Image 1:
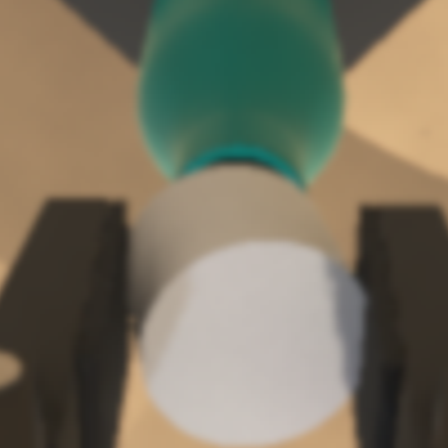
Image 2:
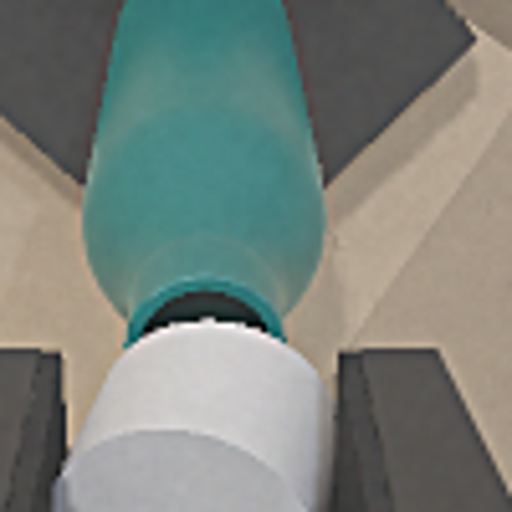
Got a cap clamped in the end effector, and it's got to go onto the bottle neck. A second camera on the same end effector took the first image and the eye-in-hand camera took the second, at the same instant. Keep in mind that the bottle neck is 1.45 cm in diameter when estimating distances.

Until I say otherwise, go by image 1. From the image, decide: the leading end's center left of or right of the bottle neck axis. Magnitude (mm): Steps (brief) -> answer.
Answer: Leading end at [226, 261], bottle neck at [238, 207]
Gap along the axis ≈ 13.1 mm
Pushed straight on, it lands at [229, 202]
Its miss has a component of 10.0 px left
Scale that way ≈ 9.61 px/mm
Offset = 10.0 / 9.61 = 1.0 mm
Answer: Left, 1.0 mm
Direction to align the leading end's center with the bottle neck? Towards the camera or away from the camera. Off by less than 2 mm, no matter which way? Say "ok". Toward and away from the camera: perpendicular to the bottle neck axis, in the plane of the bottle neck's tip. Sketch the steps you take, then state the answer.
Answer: Image 1: leading end at [226, 261], bottle neck at [238, 207]
Image 2: leading end at [218, 430], bottle neck at [205, 351]
Let g be the gap along the axis, d the offset away from image 1's camera, and s the offset to the right in image 1
s ≈ -1.0 mm
In image 1 it looks 5.2 mm out along the axis: 0.44 g + 0.9 d + 0.01 s = 5.2
In image 2 it looks 6.4 mm out along the axis: 0.45 g - 0.9 d - 0.02 s = 6.4
Solving: g = 13.0 mm, d = -0.6 mm
Answer: ok
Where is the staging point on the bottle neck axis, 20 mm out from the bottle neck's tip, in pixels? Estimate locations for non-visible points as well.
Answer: [236, 304]
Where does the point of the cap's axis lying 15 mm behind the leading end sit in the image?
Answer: [254, 339]
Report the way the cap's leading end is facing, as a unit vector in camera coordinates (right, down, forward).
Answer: [-0.05, -0.42, 0.91]
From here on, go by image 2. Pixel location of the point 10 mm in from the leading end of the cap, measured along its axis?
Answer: [195, 498]
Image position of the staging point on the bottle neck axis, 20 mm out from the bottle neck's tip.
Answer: [206, 468]
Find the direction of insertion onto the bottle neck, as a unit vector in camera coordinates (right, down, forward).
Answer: [0.00, -0.54, 0.84]
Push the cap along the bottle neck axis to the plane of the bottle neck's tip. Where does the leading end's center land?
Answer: [216, 357]
